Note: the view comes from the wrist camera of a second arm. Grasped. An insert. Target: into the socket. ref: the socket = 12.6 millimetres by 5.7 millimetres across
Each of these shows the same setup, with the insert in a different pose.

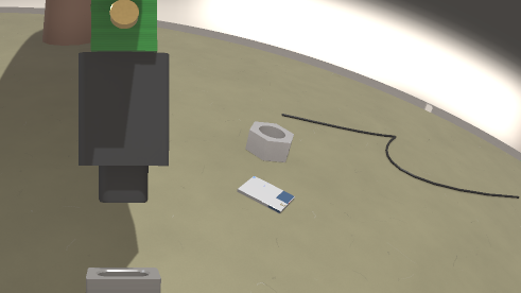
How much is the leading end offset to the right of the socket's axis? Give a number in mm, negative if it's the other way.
0

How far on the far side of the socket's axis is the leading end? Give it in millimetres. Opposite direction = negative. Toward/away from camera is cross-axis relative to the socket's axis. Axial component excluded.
0

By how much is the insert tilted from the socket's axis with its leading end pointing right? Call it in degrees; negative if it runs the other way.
0

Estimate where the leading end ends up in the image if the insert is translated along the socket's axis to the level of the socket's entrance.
(123, 273)

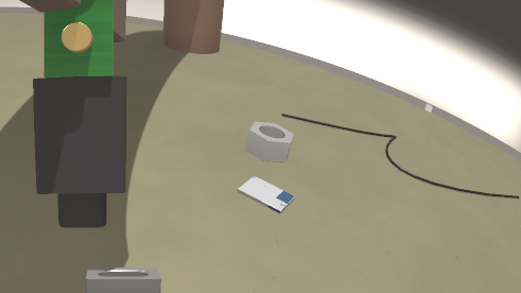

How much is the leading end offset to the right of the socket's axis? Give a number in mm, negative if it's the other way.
-10

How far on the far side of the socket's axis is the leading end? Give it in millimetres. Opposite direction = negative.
1

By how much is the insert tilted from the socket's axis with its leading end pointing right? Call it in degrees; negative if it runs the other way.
0

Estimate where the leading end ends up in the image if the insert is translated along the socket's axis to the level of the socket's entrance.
(83, 272)

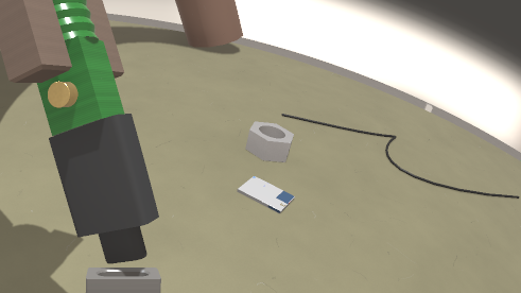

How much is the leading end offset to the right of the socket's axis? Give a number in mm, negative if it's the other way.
1

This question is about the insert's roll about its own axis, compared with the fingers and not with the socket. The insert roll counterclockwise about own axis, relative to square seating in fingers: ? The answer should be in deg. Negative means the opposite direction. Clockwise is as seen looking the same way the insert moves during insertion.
0

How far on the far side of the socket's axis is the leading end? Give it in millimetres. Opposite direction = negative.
5

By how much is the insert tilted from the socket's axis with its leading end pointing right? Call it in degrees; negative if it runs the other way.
15

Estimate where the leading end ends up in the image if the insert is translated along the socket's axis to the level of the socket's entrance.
(126, 268)

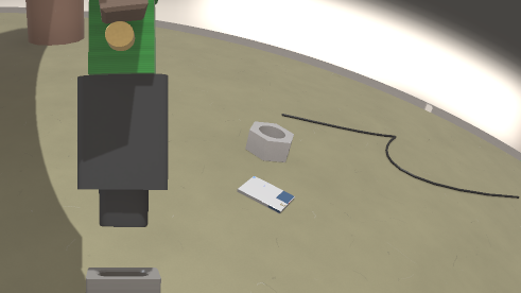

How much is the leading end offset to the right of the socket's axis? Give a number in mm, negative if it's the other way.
0

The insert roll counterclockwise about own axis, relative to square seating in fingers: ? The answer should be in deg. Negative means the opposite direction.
-7

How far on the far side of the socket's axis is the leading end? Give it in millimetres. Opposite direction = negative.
-2

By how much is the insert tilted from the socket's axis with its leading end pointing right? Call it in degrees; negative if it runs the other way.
0

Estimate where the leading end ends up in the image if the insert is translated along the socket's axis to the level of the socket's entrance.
(123, 274)
